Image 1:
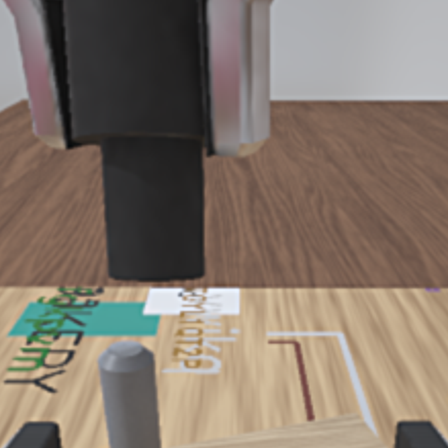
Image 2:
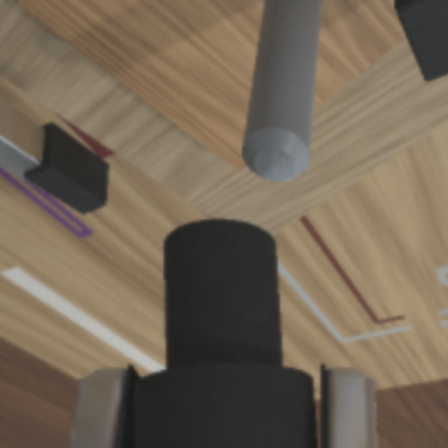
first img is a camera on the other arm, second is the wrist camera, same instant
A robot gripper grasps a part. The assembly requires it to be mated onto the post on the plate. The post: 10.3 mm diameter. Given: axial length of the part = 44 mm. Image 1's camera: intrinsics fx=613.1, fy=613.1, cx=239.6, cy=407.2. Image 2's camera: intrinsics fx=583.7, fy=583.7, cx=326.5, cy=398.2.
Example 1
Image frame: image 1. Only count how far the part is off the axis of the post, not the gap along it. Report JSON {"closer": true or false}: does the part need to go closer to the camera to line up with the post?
{"closer": false}
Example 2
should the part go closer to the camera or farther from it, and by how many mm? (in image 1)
farther from the camera, 2.4 mm
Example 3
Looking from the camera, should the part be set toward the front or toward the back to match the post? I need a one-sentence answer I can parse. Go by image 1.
It should be set toward the back.
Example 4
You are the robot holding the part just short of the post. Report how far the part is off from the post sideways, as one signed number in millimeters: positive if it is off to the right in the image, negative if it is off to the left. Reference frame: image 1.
+6.5 mm
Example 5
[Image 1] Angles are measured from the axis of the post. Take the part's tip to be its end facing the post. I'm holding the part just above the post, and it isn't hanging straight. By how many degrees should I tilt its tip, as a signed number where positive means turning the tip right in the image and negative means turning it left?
3°
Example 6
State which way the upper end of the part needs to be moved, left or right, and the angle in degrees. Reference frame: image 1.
Left, 3 degrees
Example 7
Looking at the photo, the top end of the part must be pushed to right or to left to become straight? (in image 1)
left
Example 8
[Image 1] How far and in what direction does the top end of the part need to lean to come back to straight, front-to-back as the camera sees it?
15° toward the camera
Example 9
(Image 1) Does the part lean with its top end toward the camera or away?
away
